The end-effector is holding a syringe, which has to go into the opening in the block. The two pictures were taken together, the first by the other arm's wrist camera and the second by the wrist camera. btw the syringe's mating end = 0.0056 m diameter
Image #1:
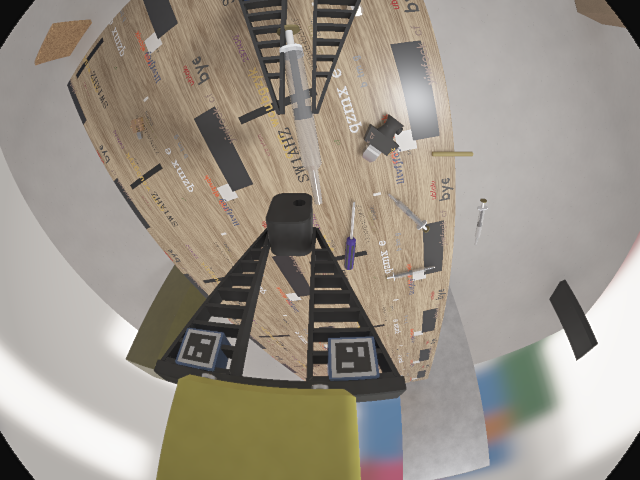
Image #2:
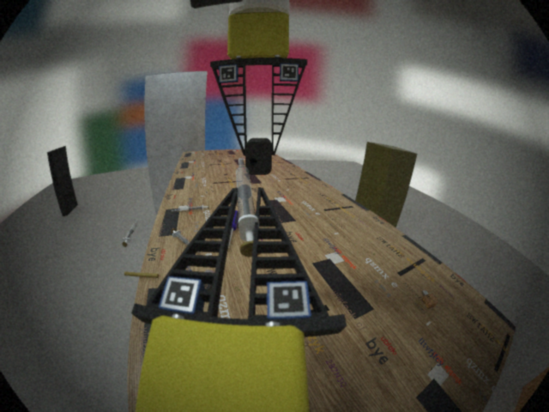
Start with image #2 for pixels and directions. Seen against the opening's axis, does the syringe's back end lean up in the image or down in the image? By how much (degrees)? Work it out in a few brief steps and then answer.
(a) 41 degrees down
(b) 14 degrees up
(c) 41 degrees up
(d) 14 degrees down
Tip at [241, 159]
50 mm back along its center line: [244, 190]
If it were straight, that would be at [231, 176]
The difference has a component of 16.2 px down in the image
At about 1.32 px/mm, that's 16.2 / 1.32 = 12.3 mm
Its back end leans asin(12.3 / 50) = 14° that way, so its tip points up in the image
=> d
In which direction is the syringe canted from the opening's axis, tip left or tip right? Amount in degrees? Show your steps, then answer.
Tip at [241, 159]
50 mm back along its center line: [244, 190]
If it were straight, that would be at [231, 176]
The difference has a component of 10.9 px right
At about 1.38 px/mm, that's 10.9 / 1.38 = 7.9 mm
Its back end leans asin(7.9 / 50) = 9° that way, so its tip points left
=> 9 degrees left
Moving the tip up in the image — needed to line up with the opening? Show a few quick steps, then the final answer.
Tip at [241, 159], opening at [253, 161]
Gap along the axis ≈ 1.1 mm
Pushed straight in, it lands at [241, 159]
Its miss has a component of 2.8 px up in the image
Scale that way ≈ 1.03 px/mm
Offset = 2.8 / 1.03 = 2.7 mm
=> no
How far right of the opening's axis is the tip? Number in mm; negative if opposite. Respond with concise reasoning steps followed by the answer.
Tip at [241, 159], opening at [253, 161]
Gap along the axis ≈ 1.1 mm
Pushed straight in, it lands at [241, 159]
Its miss has a component of 11.9 px left
Scale that way ≈ 1.06 px/mm
Offset = 11.9 / 1.06 = 11.2 mm
=> -11.2
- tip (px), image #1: [318, 203]
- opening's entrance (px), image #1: [299, 202]
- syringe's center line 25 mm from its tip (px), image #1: [311, 160]
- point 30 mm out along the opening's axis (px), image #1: [296, 153]
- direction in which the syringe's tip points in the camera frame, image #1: [0.16, 0.90, 0.41]
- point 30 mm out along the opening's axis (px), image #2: [250, 170]
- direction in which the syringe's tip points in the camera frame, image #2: [-0.19, -0.64, 0.74]
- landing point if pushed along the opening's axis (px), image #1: [318, 205]
